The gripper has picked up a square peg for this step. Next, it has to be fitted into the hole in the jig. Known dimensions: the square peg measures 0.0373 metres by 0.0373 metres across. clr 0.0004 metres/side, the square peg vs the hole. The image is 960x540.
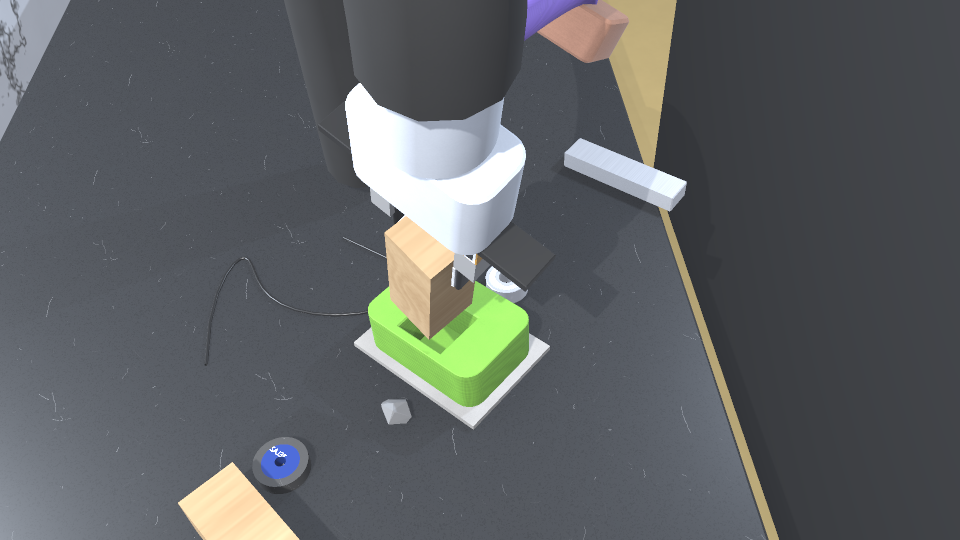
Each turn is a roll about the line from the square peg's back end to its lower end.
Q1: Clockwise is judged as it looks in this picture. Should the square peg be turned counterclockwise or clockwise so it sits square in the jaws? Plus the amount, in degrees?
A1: Counterclockwise, 7°
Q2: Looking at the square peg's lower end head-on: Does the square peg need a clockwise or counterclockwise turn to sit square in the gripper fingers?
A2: Clockwise
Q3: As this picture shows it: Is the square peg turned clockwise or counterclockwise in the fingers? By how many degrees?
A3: Clockwise, 7°
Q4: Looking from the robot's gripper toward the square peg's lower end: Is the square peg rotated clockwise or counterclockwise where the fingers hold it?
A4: Clockwise
